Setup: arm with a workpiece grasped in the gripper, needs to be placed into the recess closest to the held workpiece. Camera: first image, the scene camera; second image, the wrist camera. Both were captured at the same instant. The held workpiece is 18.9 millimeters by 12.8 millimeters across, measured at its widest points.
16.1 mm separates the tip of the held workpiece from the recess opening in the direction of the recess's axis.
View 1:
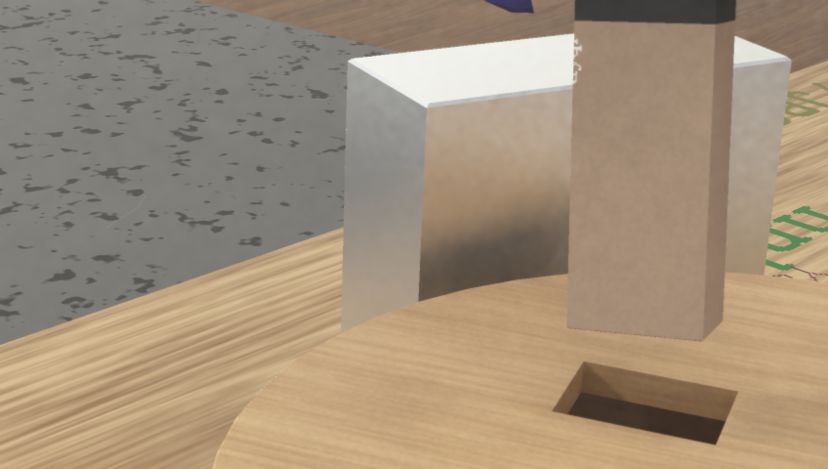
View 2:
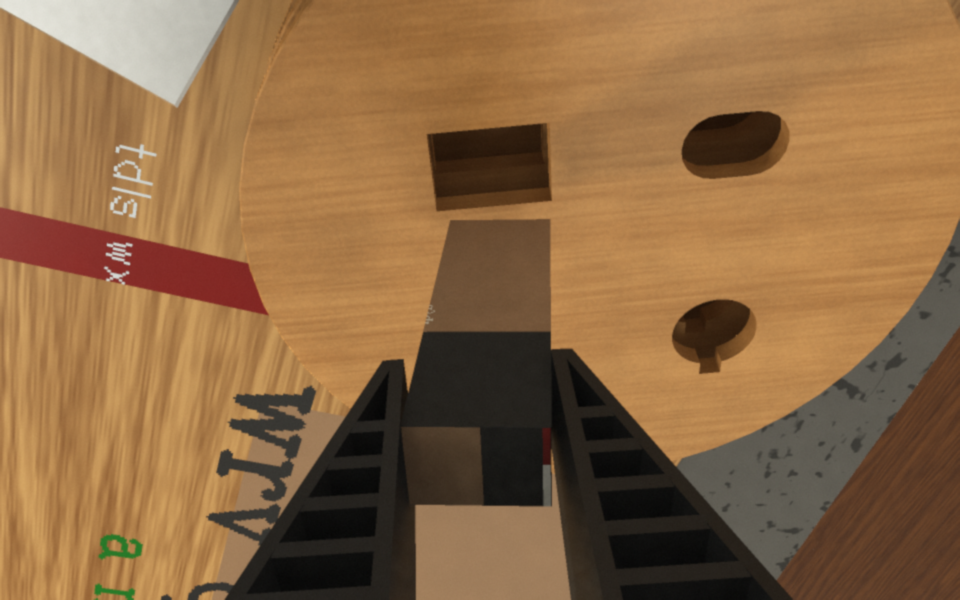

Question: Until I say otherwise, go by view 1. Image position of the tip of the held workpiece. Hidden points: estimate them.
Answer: (645, 325)
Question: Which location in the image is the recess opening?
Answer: (646, 401)
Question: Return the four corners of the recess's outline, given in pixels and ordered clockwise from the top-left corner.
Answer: (583, 361), (738, 391), (715, 445), (551, 411)
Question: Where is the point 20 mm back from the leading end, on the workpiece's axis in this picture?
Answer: (650, 182)
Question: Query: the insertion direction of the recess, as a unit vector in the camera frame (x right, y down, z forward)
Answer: [-0.04, 0.93, 0.37]
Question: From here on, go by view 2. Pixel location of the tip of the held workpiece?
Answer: (501, 250)
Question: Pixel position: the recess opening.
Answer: (491, 168)
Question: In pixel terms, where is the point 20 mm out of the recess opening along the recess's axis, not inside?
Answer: (497, 224)
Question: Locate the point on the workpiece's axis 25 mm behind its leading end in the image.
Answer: (494, 313)
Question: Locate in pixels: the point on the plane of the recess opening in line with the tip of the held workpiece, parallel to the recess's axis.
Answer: (495, 205)
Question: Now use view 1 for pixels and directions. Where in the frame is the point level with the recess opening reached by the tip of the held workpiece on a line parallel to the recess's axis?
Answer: (635, 427)
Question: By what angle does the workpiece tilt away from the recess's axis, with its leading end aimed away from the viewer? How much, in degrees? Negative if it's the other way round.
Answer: -12
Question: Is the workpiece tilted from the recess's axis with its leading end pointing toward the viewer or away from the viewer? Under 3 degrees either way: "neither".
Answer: Toward
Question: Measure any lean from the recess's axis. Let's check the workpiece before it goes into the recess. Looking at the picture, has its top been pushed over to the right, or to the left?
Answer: Left
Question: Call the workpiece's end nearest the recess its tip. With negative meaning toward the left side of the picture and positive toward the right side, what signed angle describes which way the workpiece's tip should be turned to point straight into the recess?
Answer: -4°
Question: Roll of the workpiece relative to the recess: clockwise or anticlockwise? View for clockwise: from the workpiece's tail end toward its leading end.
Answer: Clockwise
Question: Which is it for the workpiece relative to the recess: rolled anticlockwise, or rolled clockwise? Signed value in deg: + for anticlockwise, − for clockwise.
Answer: -2
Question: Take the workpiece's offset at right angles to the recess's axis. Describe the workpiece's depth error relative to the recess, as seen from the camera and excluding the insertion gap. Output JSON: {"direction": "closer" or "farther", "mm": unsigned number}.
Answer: {"direction": "closer", "mm": 8.6}
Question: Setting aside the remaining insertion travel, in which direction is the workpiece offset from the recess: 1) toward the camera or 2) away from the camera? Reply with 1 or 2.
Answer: 1
